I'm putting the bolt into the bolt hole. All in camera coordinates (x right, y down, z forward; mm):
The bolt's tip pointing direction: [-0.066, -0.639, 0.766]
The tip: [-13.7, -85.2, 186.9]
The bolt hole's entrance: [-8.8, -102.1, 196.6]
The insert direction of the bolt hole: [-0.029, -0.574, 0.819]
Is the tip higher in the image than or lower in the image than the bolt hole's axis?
lower

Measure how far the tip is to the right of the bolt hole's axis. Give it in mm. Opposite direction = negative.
-5.4

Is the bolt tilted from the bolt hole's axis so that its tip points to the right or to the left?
left

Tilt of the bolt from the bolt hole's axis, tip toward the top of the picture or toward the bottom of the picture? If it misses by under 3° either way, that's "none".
up
